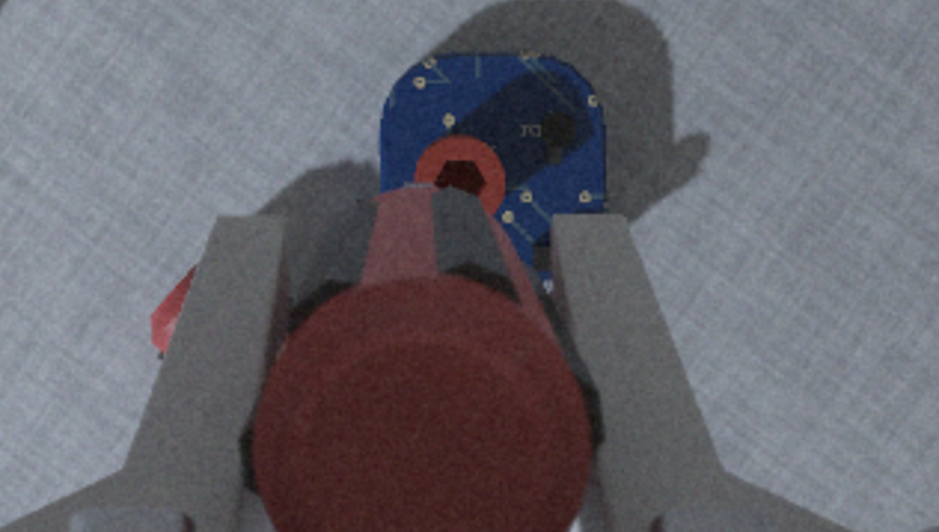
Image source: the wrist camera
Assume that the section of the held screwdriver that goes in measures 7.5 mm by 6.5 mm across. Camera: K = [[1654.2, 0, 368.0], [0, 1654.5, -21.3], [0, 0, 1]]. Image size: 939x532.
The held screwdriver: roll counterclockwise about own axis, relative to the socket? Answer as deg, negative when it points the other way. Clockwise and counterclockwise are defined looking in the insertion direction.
0

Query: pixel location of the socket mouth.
(460, 183)

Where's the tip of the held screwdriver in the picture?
(418, 205)

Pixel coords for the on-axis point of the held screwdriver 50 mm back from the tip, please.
(419, 252)

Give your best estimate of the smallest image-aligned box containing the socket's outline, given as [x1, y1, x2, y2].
[435, 159, 485, 206]

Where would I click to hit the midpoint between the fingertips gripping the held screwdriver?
(420, 330)

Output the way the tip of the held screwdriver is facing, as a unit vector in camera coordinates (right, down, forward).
[0.03, 0.04, 1.00]

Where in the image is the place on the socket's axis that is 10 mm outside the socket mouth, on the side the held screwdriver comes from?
(461, 188)

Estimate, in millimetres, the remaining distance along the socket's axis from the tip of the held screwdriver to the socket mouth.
Unclear when looking along the axis: roughly 22 to 49 mm. A look from the side would settle it.

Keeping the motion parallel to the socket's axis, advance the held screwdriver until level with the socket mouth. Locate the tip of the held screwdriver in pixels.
(418, 188)
